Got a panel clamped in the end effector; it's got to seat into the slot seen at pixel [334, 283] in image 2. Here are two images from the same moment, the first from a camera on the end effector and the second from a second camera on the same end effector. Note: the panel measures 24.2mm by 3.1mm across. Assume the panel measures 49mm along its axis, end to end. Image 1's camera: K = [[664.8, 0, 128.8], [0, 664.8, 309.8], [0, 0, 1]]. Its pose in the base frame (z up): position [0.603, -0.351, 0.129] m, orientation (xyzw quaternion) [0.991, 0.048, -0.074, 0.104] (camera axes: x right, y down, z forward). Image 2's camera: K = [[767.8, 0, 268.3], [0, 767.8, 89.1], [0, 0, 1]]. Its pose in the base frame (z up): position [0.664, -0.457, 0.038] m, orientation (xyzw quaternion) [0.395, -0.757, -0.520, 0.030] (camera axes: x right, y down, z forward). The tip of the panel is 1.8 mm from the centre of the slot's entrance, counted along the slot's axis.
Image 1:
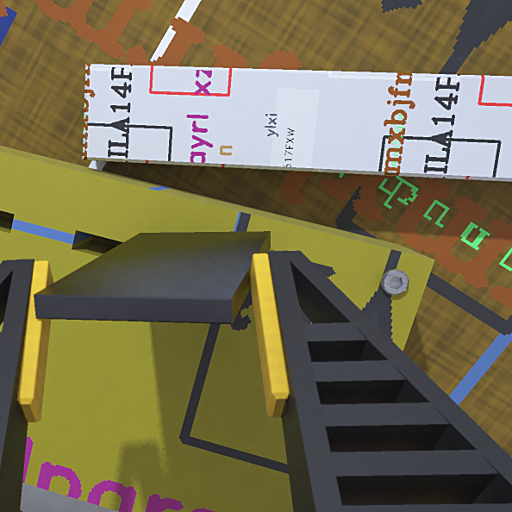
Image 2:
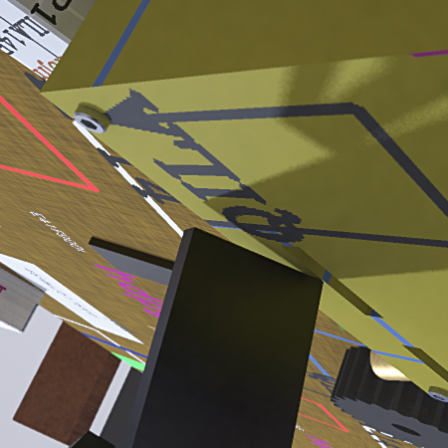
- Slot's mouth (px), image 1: (135, 255)
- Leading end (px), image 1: (203, 240)
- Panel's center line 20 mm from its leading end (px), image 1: (180, 261)
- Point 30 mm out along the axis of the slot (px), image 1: (105, 280)
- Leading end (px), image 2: (256, 255)
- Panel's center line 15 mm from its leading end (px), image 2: (232, 356)
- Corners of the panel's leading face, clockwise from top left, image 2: (184, 228), (194, 226), (323, 281), (312, 282)
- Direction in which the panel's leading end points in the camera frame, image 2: [0.22, -0.86, 0.46]
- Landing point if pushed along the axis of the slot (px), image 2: (261, 244)
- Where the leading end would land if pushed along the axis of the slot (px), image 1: (204, 239)
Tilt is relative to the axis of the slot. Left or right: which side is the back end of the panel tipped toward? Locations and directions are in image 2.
Right
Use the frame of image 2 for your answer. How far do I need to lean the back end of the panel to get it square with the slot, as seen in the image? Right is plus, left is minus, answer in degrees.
-8.7°
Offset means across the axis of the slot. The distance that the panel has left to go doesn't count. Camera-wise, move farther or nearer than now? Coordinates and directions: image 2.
Farther
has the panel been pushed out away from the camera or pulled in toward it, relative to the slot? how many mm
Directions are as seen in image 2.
pulled in toward the camera, 4 mm
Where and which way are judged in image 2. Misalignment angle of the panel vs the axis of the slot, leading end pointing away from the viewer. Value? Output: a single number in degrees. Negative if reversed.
-0.7
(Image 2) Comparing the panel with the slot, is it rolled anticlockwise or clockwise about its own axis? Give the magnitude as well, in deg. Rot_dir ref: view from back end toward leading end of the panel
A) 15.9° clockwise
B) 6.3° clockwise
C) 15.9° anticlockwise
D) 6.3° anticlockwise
C
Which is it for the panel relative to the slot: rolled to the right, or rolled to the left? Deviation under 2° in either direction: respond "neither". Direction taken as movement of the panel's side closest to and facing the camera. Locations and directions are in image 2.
Left
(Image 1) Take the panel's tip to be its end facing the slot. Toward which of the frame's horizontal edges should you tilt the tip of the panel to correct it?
Toward the bottom edge
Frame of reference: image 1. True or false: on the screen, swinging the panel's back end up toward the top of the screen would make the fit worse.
False
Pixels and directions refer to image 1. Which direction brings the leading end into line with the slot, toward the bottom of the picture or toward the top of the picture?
Down
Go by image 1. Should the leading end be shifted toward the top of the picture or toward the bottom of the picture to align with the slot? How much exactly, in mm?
Down, 3 mm
